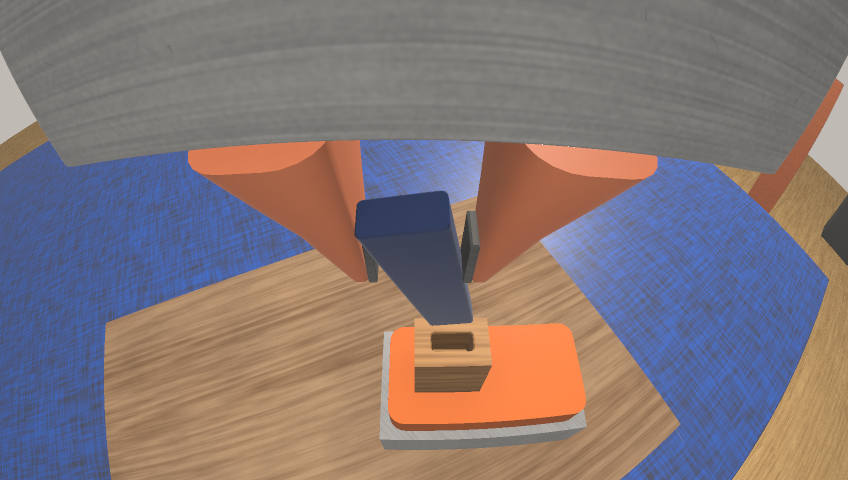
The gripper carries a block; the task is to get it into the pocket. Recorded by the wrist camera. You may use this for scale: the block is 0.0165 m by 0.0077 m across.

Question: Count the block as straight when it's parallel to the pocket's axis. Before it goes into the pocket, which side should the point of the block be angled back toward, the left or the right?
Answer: It should be angled back toward the left.
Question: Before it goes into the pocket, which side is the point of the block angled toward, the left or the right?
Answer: It's angled toward the right.
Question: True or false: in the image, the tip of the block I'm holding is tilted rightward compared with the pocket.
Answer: True
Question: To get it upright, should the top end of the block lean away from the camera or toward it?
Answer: away
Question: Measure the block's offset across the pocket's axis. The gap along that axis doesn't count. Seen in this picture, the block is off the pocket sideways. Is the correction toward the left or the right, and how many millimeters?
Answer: Toward the right, 3 mm
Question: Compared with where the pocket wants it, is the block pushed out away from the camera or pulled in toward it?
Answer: Pushed out
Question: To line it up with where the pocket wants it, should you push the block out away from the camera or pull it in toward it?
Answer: Pull in
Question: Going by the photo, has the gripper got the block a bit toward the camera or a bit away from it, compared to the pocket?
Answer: A bit away from the camera, 3 mm.
